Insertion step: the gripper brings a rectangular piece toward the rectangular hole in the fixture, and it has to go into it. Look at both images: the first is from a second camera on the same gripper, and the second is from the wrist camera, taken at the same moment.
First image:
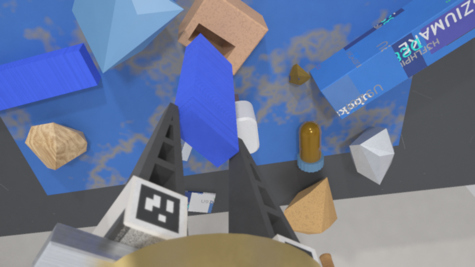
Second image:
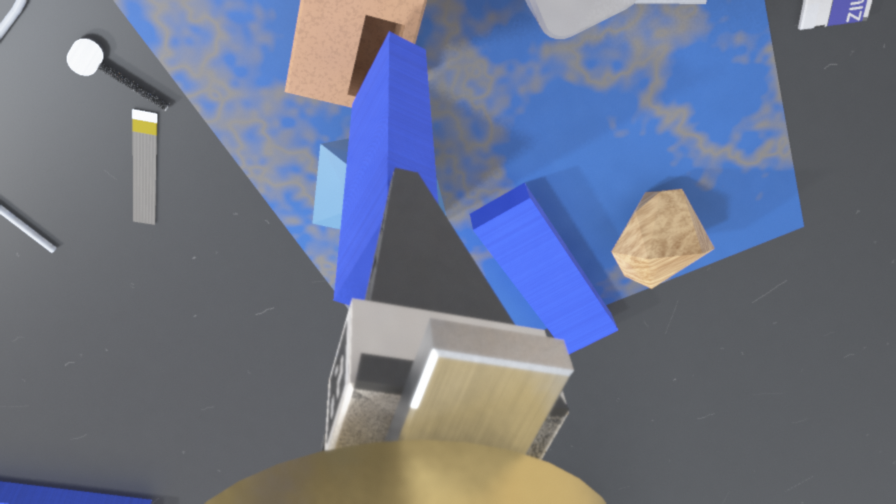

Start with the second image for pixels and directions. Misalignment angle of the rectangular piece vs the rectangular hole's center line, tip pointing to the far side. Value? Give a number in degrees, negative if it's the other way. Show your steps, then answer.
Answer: Tip at (388, 77)
50 mm back along its center line: (387, 154)
If it were straight, that would be at (392, 145)
The difference has a component of 9.8 px to the far side
At about 3.08 px/mm, that's 9.8 / 3.08 = 3.2 mm
Its rear end leans asin(3.2 / 50) = 4° that way, so its tip points to the near side
Final answer: -4

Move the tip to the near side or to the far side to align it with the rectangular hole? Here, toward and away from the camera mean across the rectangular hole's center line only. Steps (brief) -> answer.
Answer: The second image: tip at (388, 77), rectangular hole at (375, 60)
The first image: tip at (209, 55), rectangular hole at (212, 43)
Let g be the gap along the axis, d the offset away from the second image's camera, and s the offset to the right in the second image
s ≈ 4.2 mm
In the second image it looks 5.5 mm out along the axis: 0.36 g + 0.93 d - 0.02 s = 5.5
In the first image it looks 8.0 mm out along the axis: 0.39 g - 0.36 d + 0.85 s = 8.0
Solving: g = 12.5 mm, d = 1.2 mm
Final answer: Near side

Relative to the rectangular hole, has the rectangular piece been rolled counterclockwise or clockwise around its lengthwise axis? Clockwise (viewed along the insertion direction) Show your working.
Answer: Across its tip, its midline runs from (370, 68) to (405, 85)
Matched to the rectangular hole, that would run from (368, 72) to (407, 82)
So it's rolled about 12° clockwise
Final answer: Clockwise

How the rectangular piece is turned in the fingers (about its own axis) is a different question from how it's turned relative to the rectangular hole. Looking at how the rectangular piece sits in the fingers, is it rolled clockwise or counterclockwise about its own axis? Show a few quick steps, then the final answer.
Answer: Across its tip, its midline runs from (370, 68) to (405, 85)
Square in the fingers, that would run from (368, 72) to (407, 82)
So it's rolled about 12° clockwise
Final answer: Clockwise

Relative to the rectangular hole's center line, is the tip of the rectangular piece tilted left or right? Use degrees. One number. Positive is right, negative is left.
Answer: 2

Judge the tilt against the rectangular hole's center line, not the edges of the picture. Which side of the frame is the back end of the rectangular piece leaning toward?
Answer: Left
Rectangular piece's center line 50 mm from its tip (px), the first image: (207, 89)
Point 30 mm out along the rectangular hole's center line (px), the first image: (213, 62)
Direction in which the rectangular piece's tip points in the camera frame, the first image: [-0.04, -0.55, 0.83]
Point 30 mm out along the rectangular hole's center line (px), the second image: (376, 95)
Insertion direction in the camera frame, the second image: [-0.09, -0.59, 0.80]
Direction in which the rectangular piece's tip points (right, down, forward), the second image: [-0.06, -0.64, 0.76]
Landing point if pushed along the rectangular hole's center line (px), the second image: (387, 63)
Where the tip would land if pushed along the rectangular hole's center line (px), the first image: (208, 48)

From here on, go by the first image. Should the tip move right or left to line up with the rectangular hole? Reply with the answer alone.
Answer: Right

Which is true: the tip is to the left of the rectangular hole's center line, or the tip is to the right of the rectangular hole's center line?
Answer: Left
